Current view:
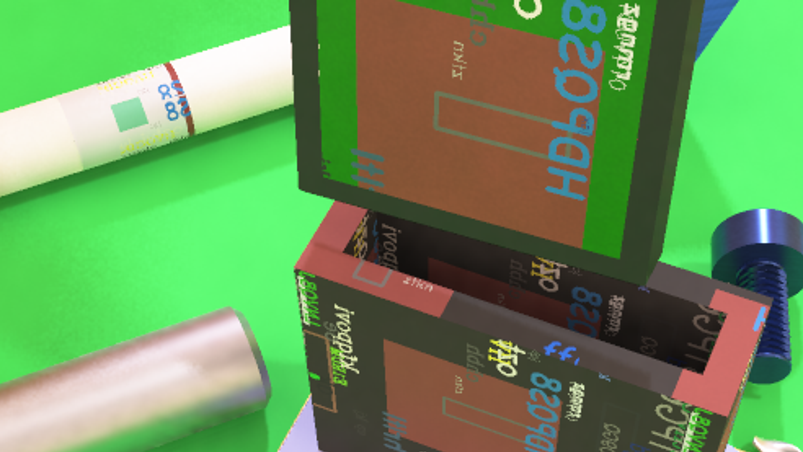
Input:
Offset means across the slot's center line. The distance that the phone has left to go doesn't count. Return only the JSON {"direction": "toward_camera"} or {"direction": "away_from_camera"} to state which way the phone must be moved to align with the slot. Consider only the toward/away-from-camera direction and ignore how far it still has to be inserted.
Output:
{"direction": "toward_camera"}
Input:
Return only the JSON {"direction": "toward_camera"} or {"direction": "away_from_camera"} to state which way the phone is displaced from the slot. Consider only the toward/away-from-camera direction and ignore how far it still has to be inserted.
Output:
{"direction": "away_from_camera"}
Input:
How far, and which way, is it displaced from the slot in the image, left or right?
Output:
10.5 mm left
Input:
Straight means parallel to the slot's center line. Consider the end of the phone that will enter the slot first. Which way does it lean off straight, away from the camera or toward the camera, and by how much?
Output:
Toward the camera, 13°
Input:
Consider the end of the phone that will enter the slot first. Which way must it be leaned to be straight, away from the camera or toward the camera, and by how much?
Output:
Away from the camera, 13°
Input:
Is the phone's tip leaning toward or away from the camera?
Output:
It's leaning toward the camera.
